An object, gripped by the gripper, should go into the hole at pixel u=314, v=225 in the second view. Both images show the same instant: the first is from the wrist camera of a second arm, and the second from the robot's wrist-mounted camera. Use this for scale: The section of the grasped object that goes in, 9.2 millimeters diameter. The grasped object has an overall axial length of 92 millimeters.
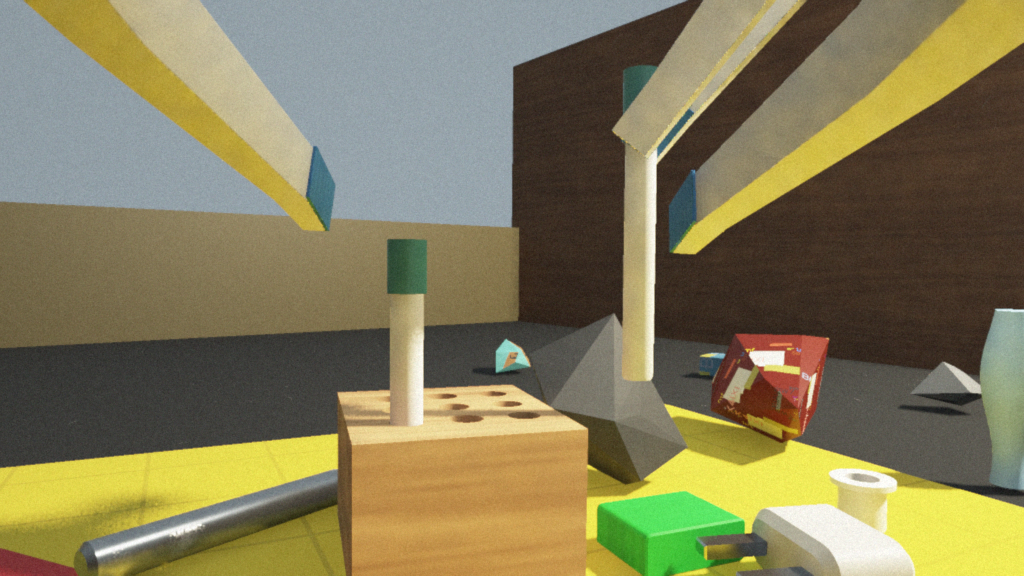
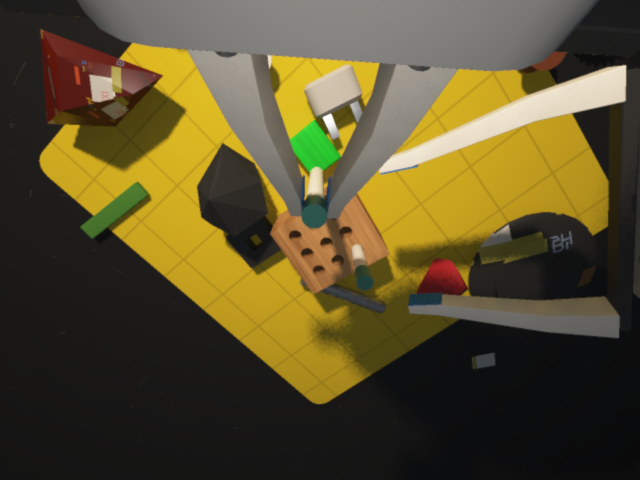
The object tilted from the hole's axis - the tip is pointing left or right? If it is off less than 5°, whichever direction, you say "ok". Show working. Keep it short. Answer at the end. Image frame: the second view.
Tip at [316, 173]
50 mm back along its center line: [315, 191]
If it were straight, that would be at [315, 191]
The difference has a component of 0.0 px right
At about 1.84 px/mm, that's 0.0 / 1.84 = 0.0 mm
Its back end leans asin(0.0 / 50) = 0° that way
Answer: ok
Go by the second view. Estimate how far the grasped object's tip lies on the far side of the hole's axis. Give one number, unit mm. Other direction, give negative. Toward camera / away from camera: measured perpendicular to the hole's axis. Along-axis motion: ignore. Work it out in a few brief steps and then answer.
The second view: tip at [316, 173], hole at [314, 225]
The first view: tip at [637, 378], hole at [507, 403]
Let g be the gap along the axis, d the offset away from the second view's camera, and s the offset to the right in the second view
s ≈ -0.5 mm
In the second view it looks -35.1 mm out along the axis: 0.34 g + 0.94 d = -35.1
In the first view it looks 7.8 mm out along the axis: 0.98 g + 0.06 d - 0.19 s = 7.8
Solving: g = 10.4 mm, d = -41.1 mm
Answer: -41.1
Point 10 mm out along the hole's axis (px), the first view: [507, 372]
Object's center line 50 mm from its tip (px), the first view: [639, 213]
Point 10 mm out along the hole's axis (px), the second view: [314, 229]
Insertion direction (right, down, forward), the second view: [0.00, -0.38, 0.92]
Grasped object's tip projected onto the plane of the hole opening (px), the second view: [317, 170]
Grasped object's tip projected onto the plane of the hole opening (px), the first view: [636, 413]
